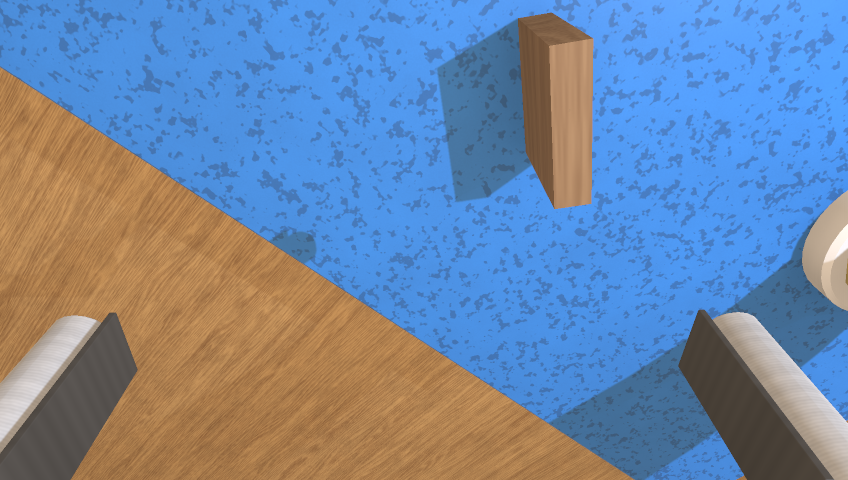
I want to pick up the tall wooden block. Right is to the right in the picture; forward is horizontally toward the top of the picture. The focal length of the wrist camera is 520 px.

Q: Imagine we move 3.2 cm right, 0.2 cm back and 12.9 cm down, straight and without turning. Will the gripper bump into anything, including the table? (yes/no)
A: no
